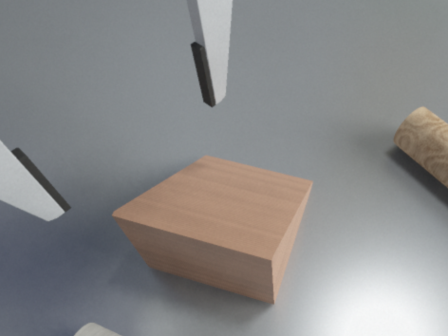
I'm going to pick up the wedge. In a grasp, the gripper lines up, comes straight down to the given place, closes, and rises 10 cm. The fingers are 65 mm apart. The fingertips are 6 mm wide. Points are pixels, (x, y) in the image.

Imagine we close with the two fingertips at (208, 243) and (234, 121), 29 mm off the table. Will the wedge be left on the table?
Yes
